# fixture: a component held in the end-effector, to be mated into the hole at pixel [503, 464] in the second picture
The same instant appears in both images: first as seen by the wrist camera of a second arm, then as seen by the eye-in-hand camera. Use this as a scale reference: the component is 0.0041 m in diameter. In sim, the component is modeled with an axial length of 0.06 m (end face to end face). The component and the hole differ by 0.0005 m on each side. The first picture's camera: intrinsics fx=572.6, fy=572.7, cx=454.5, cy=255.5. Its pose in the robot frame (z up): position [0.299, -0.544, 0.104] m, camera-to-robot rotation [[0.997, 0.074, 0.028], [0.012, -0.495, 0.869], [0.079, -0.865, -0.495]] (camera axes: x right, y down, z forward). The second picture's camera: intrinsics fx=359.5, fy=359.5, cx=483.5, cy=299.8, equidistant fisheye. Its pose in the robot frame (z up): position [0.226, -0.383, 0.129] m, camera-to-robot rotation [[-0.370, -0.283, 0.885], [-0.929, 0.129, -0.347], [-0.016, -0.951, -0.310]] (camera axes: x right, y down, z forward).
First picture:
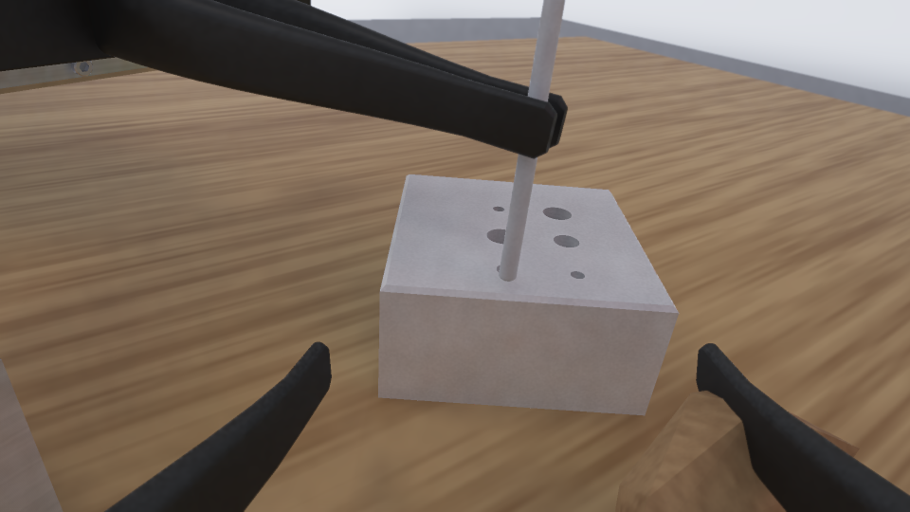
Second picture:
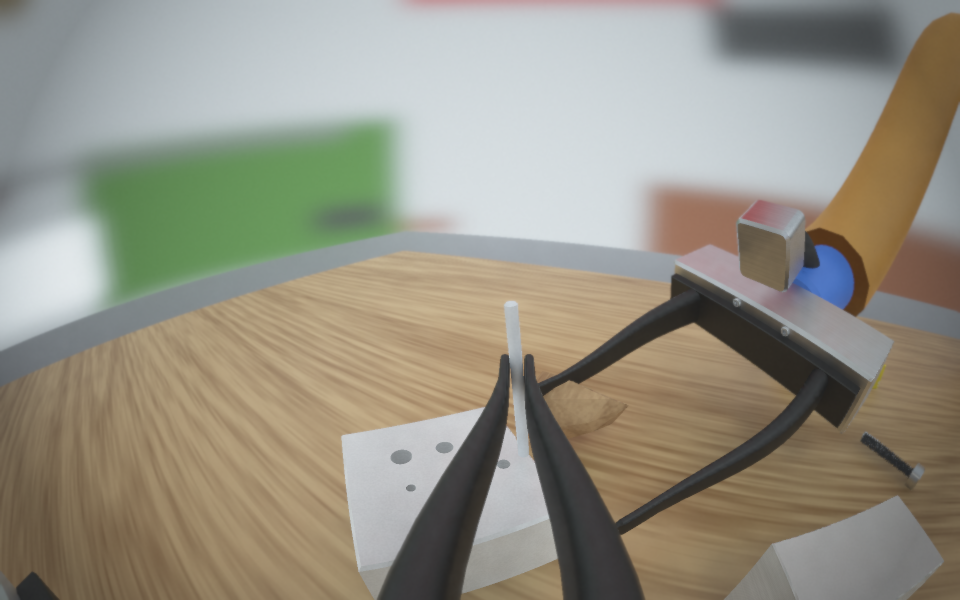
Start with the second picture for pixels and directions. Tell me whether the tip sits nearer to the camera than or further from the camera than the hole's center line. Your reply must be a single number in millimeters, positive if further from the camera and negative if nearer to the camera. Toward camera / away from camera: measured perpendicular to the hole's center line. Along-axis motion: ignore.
+3
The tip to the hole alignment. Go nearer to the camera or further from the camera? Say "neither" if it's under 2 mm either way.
Nearer
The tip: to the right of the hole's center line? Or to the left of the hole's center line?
Right
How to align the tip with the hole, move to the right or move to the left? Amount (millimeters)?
7 mm left
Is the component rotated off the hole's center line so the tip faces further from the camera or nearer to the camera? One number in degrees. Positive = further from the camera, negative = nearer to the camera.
+1
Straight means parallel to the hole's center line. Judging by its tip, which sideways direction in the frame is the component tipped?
Right
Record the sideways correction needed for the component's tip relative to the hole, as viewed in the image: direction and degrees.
Left, 6°
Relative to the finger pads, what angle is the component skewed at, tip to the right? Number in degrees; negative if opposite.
+4
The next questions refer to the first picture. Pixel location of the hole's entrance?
(506, 269)
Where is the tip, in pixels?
(507, 278)
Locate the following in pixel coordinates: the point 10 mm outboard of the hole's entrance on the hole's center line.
(511, 233)
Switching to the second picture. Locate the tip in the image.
(523, 454)
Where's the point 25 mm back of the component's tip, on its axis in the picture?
(519, 401)
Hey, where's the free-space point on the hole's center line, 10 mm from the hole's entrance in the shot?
(503, 444)
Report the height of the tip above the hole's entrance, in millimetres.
2
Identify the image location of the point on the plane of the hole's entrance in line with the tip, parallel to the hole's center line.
(523, 459)
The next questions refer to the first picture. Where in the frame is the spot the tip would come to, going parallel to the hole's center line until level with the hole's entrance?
(505, 287)
